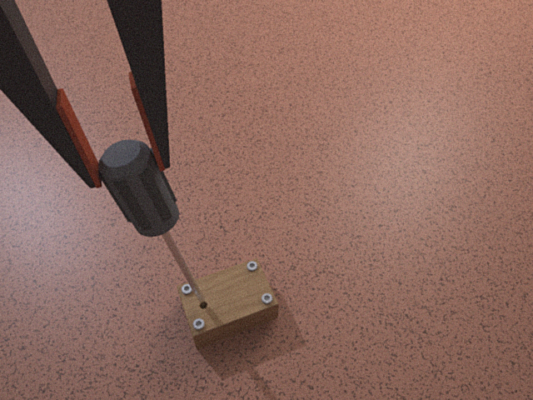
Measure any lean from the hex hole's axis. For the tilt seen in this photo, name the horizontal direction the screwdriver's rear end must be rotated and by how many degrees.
Right, 8°
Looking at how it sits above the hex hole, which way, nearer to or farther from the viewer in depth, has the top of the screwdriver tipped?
Away from the viewer
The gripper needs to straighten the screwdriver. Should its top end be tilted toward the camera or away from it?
toward
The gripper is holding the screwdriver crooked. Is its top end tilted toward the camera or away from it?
away
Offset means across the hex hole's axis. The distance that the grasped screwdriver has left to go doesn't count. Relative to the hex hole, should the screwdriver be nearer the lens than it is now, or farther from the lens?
Nearer
